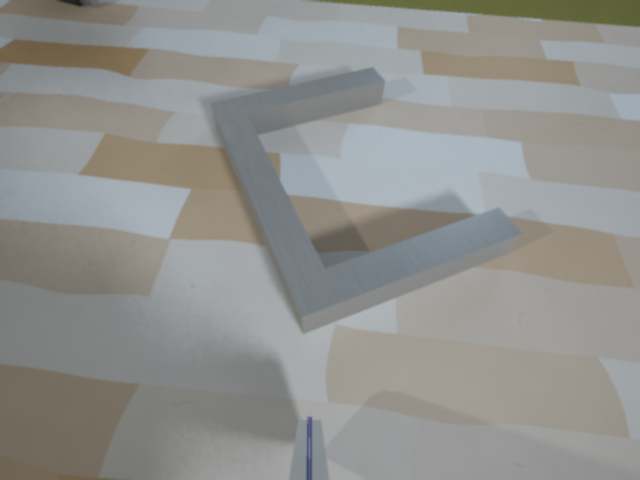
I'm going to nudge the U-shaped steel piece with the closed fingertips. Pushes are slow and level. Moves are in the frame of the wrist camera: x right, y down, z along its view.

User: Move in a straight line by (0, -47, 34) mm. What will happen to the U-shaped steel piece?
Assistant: It slides along with almost no turn.
